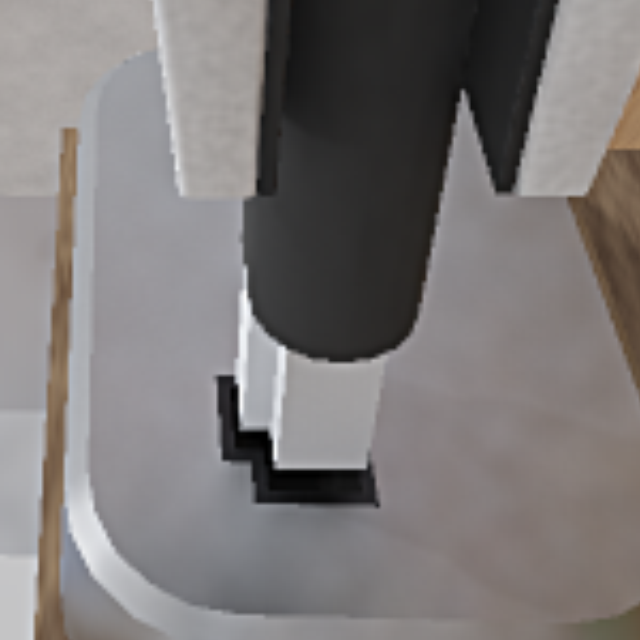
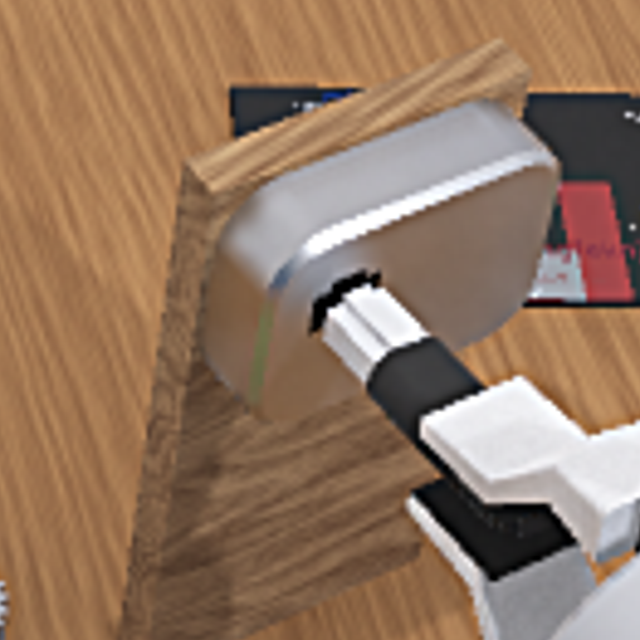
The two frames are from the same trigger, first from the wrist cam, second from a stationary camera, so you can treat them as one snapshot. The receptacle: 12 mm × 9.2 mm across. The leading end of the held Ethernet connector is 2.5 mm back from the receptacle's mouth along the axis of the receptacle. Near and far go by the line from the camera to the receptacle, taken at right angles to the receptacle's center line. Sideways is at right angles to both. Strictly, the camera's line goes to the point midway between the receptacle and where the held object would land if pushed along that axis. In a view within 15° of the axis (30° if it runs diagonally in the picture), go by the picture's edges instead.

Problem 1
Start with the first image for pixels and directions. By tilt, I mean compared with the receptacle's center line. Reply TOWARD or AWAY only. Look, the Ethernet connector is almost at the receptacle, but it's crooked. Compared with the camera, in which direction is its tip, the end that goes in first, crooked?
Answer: AWAY

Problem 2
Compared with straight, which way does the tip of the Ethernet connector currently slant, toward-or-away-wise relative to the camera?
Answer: Away from the camera

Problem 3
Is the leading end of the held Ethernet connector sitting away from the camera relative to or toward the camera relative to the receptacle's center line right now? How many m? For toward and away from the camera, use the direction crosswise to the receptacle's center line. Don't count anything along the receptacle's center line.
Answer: 0.000 m

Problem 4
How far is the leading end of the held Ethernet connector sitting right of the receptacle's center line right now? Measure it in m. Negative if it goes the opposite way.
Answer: 0.000

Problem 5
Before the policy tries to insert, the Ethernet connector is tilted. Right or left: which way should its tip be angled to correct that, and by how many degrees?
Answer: Left, 3 degrees

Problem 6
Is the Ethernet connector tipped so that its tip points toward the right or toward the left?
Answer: Its tip points toward the right.
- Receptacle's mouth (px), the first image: (306, 420)
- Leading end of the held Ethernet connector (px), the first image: (311, 402)
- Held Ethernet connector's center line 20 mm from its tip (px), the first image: (333, 221)
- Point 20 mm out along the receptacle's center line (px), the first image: (345, 243)
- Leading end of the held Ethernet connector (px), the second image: (352, 312)
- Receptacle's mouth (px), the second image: (344, 302)
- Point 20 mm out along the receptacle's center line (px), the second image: (412, 378)
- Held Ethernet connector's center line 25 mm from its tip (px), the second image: (437, 403)
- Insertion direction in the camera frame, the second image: [-0.55, -0.67, 0.49]
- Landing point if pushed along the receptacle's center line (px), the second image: (344, 303)
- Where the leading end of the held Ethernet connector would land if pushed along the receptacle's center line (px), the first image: (307, 422)
